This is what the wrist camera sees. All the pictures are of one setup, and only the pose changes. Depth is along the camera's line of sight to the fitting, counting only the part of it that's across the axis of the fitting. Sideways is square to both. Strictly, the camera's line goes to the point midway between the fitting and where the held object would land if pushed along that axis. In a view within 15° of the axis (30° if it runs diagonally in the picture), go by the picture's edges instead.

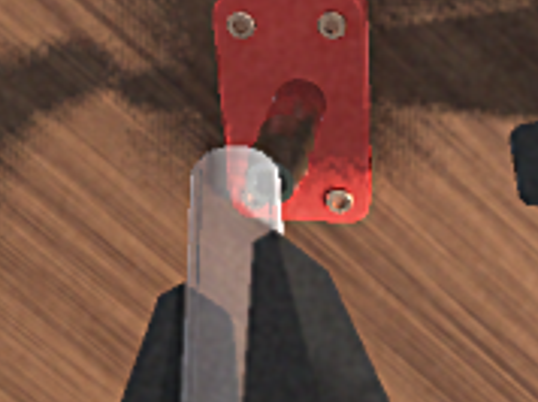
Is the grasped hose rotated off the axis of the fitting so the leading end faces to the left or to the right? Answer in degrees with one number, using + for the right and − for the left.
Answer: -18
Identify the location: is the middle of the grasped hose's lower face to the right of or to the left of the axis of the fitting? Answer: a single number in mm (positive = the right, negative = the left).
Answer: -5.2
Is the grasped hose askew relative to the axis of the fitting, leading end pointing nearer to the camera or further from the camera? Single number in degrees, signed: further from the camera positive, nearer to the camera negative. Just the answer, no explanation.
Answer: -11
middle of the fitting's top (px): [270, 183]
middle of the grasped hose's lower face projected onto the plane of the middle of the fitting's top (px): [245, 152]
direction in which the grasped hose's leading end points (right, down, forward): [-0.03, -0.62, 0.78]

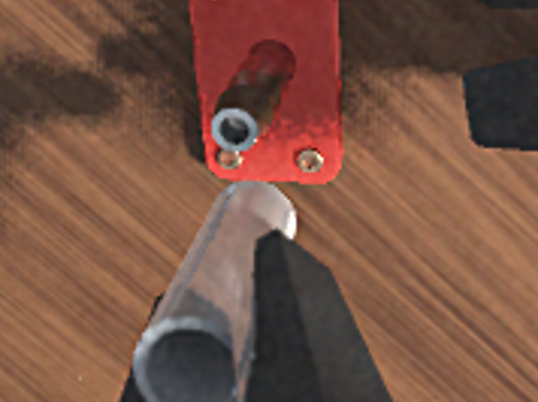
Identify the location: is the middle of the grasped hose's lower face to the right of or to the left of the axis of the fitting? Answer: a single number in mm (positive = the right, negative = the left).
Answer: +8.5
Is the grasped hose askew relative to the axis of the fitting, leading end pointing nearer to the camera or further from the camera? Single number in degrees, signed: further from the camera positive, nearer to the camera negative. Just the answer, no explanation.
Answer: +9
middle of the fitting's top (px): [234, 130]
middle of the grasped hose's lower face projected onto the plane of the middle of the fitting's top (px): [269, 182]
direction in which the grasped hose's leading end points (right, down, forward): [0.16, -0.23, 0.96]

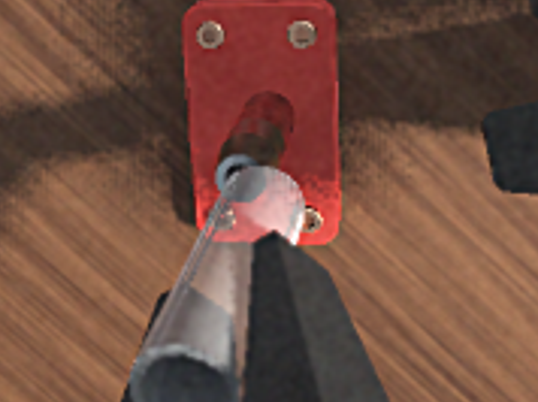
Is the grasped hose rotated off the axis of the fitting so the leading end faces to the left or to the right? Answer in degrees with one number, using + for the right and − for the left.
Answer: +1
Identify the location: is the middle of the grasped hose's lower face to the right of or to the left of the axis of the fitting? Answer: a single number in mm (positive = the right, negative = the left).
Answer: +4.4
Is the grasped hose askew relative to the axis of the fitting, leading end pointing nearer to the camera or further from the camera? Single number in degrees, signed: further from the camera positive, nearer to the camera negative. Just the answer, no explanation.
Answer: -7
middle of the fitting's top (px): [240, 179]
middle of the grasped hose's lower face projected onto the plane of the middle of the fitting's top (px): [265, 197]
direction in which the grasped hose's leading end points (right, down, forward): [0.21, -0.36, 0.91]

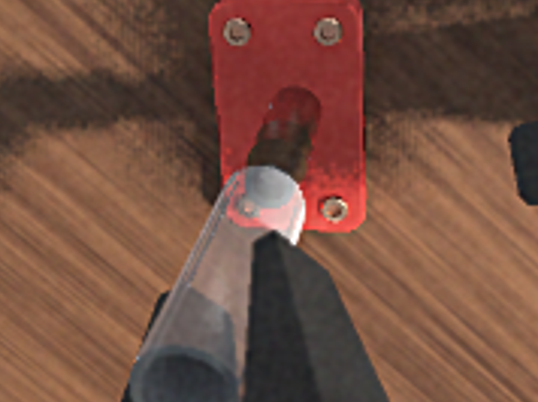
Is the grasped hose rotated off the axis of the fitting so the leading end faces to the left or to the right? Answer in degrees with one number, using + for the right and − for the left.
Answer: +2
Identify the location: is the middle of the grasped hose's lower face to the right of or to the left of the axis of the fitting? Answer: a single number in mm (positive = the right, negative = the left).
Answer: 0.0
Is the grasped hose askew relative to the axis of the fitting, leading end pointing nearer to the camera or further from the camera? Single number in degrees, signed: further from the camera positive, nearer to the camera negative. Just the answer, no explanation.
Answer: -2
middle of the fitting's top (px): [269, 186]
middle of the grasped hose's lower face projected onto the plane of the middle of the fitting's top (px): [269, 186]
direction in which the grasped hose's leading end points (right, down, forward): [0.21, -0.36, 0.91]

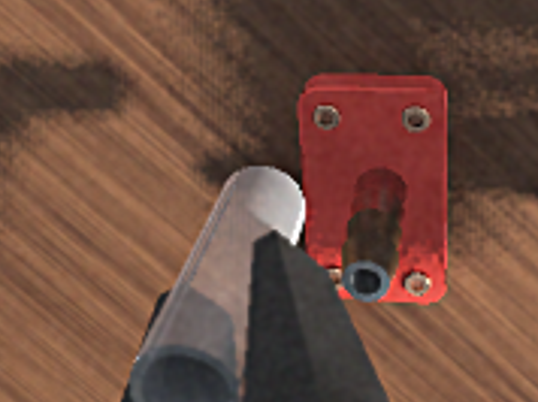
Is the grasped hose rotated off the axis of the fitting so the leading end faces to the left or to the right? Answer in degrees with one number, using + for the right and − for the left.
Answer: 0
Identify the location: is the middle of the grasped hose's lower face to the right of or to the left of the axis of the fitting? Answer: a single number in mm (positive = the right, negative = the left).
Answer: -17.9
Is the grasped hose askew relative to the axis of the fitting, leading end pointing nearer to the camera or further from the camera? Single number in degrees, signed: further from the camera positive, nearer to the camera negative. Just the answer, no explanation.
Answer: 0
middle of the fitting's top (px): [365, 281]
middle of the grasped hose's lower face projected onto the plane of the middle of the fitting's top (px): [274, 177]
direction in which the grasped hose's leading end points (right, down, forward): [0.21, -0.36, 0.91]

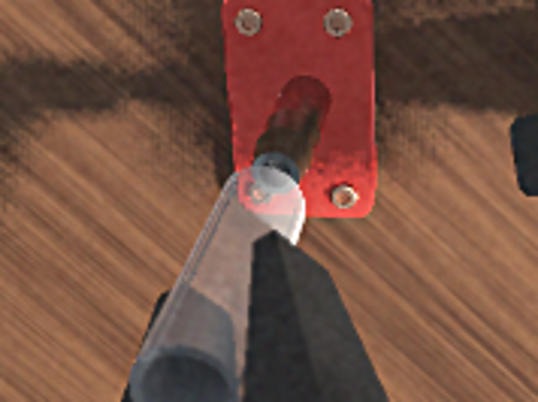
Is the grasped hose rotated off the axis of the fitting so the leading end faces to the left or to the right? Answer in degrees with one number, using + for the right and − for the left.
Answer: 0
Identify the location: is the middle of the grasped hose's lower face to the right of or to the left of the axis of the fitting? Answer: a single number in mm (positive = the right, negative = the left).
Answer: 0.0
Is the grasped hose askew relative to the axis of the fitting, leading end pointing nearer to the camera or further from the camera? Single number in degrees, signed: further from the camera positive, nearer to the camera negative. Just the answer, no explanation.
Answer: 0
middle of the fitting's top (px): [275, 174]
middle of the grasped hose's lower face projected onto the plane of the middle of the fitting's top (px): [275, 174]
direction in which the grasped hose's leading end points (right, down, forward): [0.21, -0.36, 0.91]
